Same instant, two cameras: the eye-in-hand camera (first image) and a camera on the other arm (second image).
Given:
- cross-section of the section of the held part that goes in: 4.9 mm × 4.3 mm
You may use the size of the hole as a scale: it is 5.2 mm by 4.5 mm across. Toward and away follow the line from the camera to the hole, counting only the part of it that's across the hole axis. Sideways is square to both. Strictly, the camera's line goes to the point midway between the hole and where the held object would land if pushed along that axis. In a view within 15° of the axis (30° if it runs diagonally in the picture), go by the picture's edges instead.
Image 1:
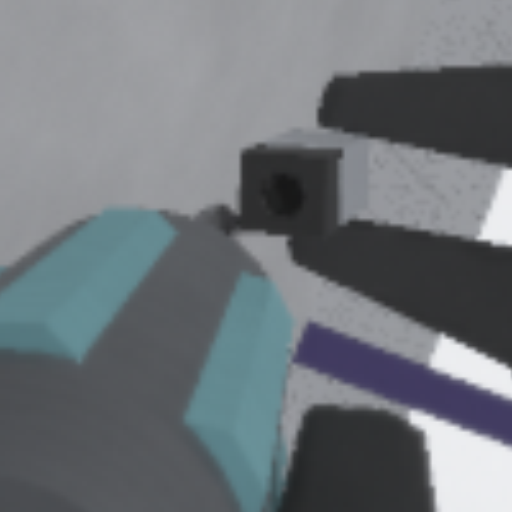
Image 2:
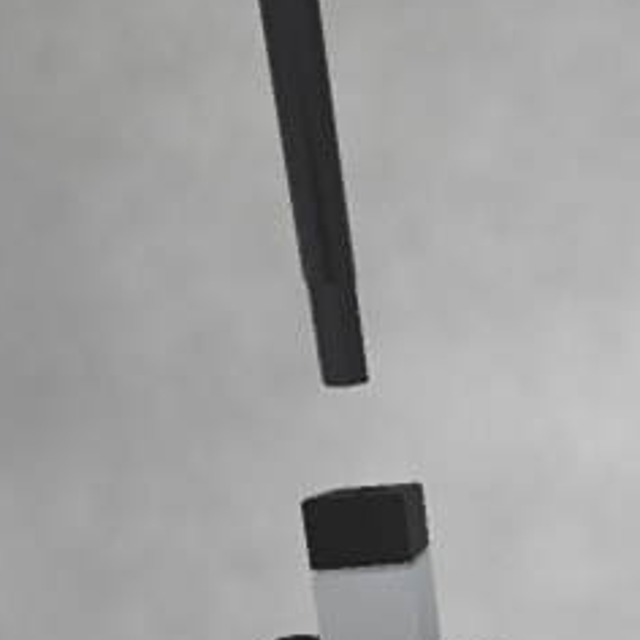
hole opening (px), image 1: x=282, y=195
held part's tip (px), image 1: x=218, y=224
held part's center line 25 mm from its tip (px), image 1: x=193, y=266
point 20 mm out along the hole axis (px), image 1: x=228, y=227
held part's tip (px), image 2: x=345, y=383
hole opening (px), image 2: x=365, y=489
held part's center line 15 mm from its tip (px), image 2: x=322, y=226
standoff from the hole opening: 10.8 mm
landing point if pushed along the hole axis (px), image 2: x=359, y=487
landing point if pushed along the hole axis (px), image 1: x=248, y=207
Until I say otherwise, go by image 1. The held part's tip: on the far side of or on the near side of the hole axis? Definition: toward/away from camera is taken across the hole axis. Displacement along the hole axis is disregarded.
far side
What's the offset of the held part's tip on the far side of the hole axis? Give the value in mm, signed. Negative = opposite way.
4.2
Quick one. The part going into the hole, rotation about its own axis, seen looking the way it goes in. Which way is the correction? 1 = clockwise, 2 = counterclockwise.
1
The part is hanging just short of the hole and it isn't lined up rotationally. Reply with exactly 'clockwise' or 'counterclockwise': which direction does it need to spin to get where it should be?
clockwise
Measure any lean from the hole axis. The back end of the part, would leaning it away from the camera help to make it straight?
Yes
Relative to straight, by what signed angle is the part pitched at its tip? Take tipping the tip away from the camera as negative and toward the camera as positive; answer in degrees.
-12°
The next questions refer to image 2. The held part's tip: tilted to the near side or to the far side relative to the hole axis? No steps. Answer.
far side
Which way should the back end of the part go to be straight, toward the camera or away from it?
Away from the camera, by 13°.
